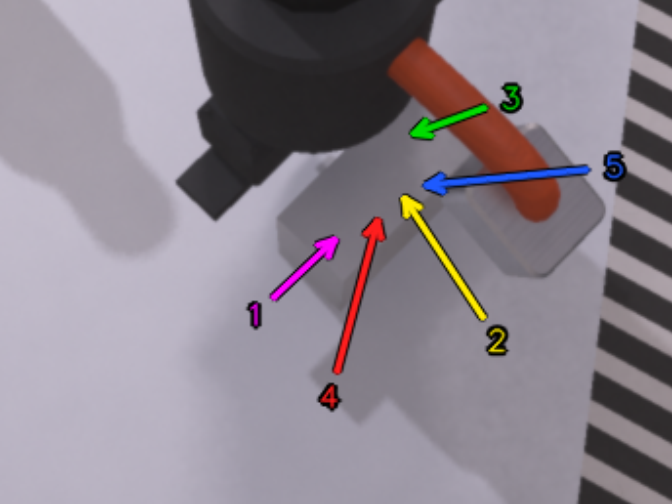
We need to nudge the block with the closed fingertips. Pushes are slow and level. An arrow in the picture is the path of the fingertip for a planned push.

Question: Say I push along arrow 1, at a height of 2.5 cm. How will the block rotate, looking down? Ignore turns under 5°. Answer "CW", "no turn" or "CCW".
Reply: no turn
